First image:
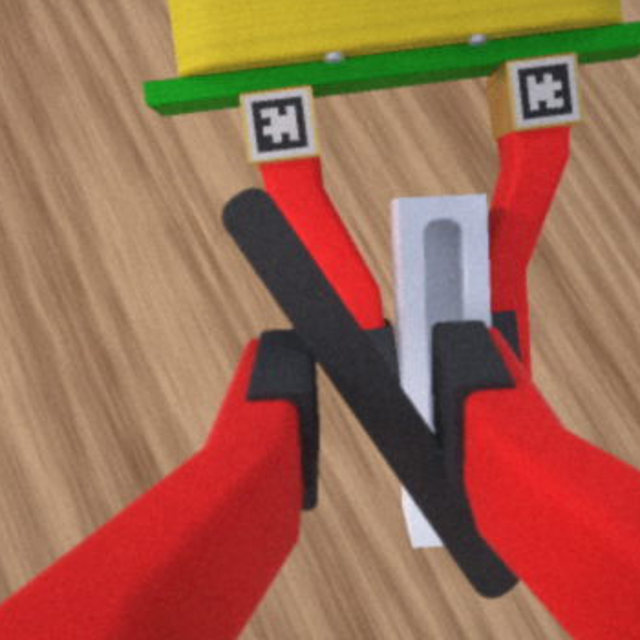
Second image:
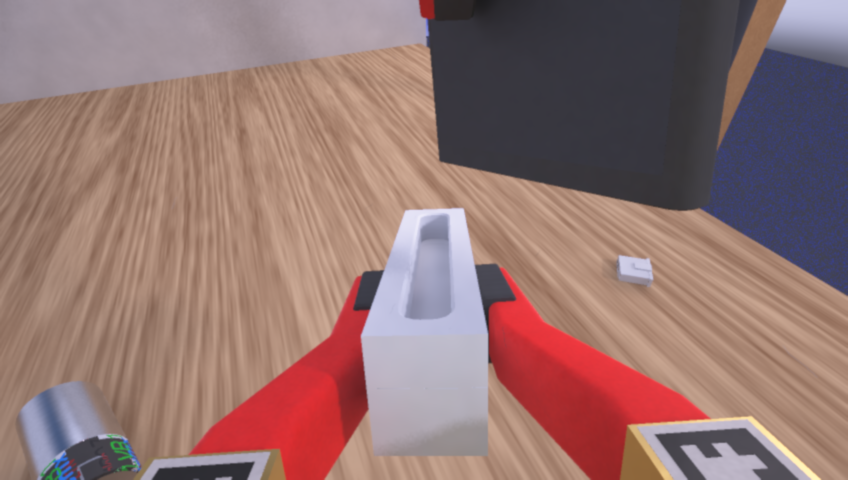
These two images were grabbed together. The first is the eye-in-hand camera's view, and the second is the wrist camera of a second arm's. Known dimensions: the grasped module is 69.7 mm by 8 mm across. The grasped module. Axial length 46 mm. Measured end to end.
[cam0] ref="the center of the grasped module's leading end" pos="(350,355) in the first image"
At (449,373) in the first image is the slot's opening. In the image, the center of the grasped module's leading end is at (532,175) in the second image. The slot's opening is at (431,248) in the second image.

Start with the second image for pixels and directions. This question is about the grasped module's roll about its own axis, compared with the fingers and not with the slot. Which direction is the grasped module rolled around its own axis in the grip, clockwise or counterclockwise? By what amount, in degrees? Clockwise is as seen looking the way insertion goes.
31.7 deg counterclockwise
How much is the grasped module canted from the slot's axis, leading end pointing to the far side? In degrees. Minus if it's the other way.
+3.0
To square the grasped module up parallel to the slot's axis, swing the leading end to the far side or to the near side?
Near side
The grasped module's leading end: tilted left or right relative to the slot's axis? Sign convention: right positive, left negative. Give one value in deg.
+2.5
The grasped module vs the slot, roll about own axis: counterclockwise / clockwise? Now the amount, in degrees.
31.6 deg counterclockwise
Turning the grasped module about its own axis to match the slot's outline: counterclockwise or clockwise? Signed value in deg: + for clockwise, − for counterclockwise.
+31.6
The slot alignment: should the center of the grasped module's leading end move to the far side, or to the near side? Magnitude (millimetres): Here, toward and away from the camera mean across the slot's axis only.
7.1 mm to the far side
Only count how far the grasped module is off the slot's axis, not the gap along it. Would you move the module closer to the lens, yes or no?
No
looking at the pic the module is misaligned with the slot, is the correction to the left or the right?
to the left
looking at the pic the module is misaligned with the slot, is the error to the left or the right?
to the right
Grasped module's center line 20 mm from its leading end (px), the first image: (359,369)
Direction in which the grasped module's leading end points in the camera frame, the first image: [-0.08, -0.01, 1.00]
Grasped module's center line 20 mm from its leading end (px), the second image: (532,76)
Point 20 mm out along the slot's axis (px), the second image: (427,170)
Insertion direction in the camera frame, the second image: [0.05, 0.95, 0.30]
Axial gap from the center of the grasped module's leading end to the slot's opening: 19.3 mm
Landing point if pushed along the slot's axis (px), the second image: (529,258)
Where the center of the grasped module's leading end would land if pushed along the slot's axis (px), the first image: (348,340)
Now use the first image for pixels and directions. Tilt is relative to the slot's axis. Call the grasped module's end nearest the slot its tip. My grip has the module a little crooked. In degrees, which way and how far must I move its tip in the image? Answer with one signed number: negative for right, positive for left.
-2.6°
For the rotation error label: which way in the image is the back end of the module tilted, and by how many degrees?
Right, 2.6°
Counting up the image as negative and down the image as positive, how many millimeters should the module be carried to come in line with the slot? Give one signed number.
+7.8 mm
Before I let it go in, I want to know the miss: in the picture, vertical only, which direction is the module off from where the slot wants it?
Up
